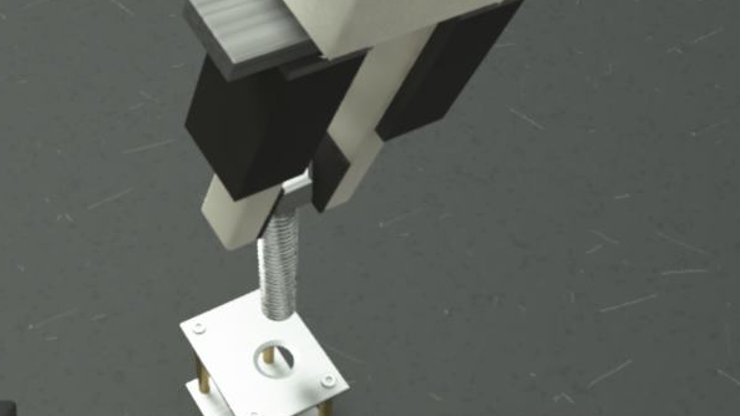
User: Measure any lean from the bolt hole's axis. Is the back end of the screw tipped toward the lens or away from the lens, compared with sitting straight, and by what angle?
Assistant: Toward the lens, 2°
